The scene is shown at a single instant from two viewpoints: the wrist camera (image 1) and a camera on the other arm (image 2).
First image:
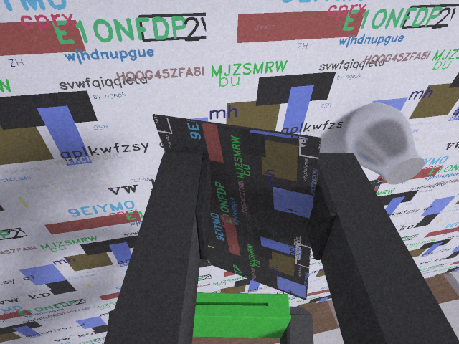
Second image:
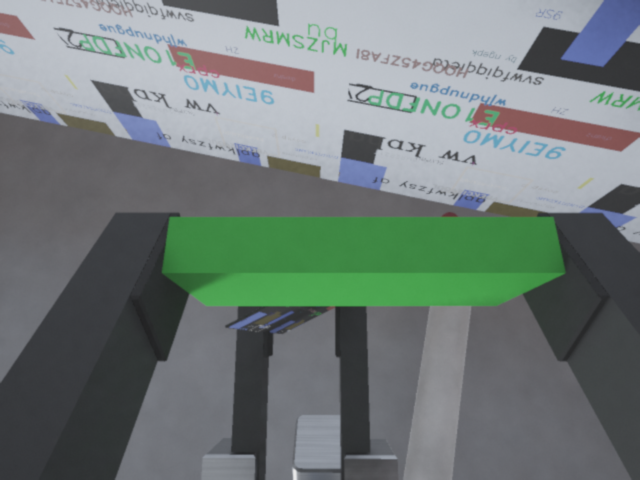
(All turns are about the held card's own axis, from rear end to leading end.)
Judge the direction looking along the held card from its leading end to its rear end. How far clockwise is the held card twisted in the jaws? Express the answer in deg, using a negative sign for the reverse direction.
-25
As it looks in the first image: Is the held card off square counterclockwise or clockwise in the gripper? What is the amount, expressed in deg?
clockwise, 25°
